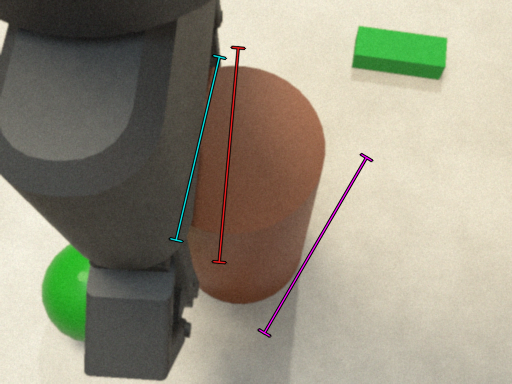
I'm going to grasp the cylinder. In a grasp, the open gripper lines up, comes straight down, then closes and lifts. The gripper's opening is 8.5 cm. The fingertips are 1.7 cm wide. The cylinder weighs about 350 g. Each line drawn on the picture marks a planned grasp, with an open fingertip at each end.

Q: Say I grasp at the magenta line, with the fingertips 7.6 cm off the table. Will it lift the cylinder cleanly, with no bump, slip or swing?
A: No.
